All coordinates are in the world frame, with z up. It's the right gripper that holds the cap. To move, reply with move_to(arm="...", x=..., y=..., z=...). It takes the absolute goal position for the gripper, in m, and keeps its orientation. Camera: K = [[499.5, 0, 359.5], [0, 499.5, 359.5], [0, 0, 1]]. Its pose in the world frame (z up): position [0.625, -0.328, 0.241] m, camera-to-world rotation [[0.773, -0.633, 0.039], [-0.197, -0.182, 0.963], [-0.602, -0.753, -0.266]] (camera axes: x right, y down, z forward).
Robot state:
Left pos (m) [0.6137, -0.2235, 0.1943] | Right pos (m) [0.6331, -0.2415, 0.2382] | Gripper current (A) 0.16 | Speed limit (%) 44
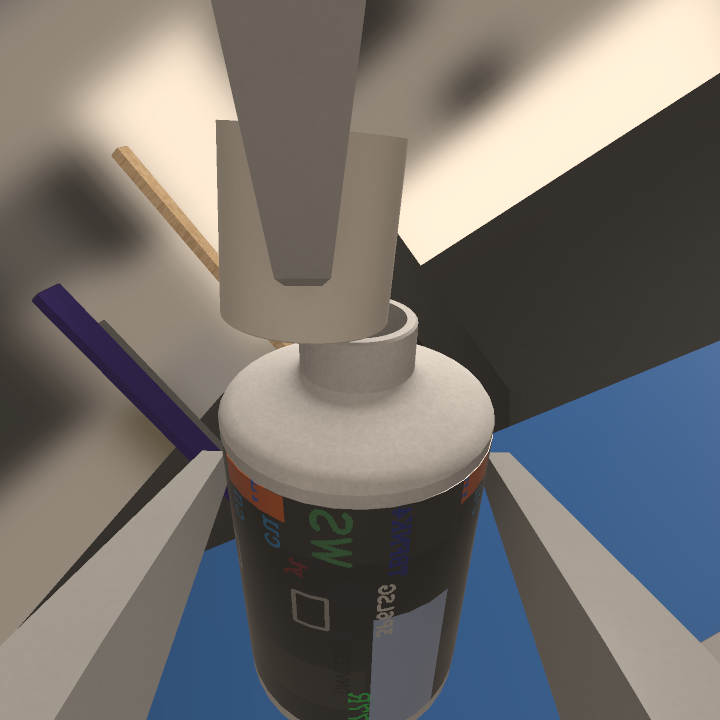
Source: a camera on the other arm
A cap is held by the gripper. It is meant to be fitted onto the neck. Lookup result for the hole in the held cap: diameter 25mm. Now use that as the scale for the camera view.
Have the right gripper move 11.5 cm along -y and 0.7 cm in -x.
move_to(arm="right", x=0.6261, y=-0.3565, z=0.2382)

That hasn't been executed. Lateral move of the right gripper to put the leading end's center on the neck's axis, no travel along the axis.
move_to(arm="right", x=0.6428, y=-0.2361, z=0.2335)
